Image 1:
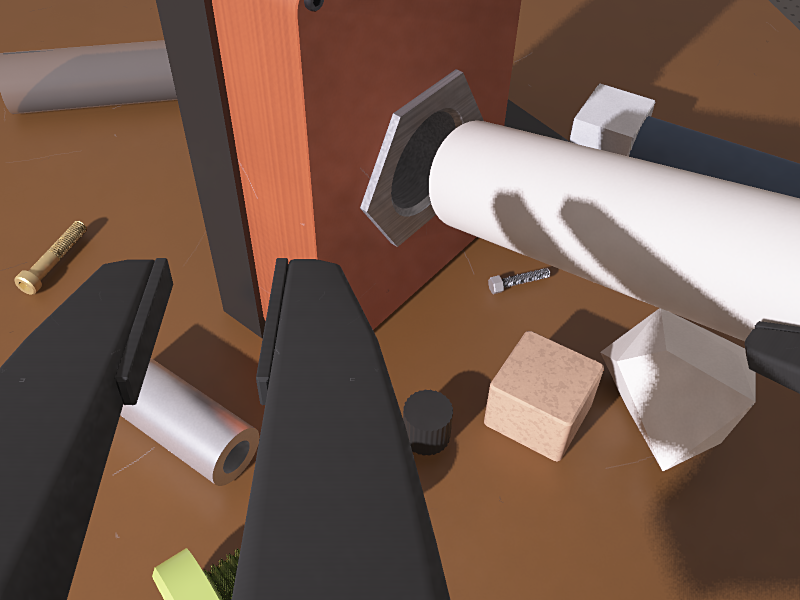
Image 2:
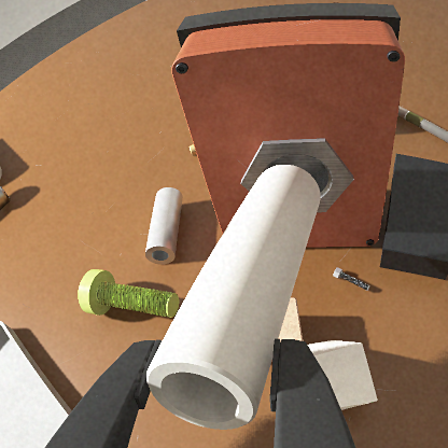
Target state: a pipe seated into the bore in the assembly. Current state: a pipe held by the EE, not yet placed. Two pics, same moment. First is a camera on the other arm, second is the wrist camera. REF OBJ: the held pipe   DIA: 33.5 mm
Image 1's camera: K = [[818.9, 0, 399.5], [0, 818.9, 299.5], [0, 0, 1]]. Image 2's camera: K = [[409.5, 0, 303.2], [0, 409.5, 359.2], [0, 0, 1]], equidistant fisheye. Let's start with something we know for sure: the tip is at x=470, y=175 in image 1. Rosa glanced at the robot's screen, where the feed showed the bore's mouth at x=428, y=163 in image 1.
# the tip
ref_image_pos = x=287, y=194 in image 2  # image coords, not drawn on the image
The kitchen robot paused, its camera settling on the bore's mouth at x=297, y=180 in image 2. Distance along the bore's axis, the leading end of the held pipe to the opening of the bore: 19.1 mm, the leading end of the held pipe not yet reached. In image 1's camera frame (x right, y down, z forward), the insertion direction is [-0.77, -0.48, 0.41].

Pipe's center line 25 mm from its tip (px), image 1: x=529, y=194
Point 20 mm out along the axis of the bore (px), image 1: x=478, y=189
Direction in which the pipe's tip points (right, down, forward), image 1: [-0.62, -0.33, 0.71]
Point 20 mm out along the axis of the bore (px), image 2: x=296, y=206
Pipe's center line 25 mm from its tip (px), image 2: x=276, y=218
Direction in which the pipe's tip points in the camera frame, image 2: [0.17, -0.75, 0.64]
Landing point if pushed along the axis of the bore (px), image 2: x=287, y=170
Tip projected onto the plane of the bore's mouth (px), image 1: x=421, y=149
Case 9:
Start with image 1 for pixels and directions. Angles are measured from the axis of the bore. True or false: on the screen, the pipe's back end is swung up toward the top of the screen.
True
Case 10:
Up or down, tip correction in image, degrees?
Up 7°
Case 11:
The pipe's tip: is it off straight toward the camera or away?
Away, by 20°.
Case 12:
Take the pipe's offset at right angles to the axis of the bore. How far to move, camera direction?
9 mm away from the camera.
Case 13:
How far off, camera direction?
9 mm too close to the camera.
